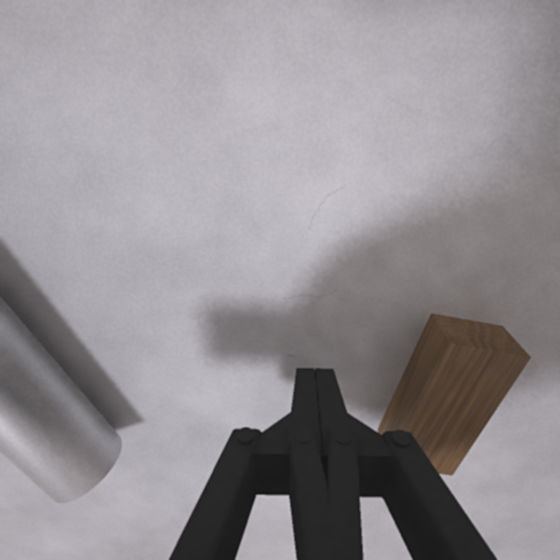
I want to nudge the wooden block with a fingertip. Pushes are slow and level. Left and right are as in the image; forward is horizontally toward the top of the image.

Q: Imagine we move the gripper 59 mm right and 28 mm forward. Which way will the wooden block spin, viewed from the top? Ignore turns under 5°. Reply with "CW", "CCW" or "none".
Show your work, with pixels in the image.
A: The push goes from (313, 387) to (512, 321).
In the image, it goes mostly right.
The center of mass is at (442, 398).
The push's line passes above the center of mass.
Pushing right, above the center of mass, turns it clockwise.
Answer: CW

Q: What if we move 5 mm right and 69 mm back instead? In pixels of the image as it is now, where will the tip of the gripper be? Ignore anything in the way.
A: (318, 506)

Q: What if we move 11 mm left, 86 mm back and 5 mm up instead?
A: (282, 539)

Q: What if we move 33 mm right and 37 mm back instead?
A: (394, 459)

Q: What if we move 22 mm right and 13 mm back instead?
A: (372, 415)
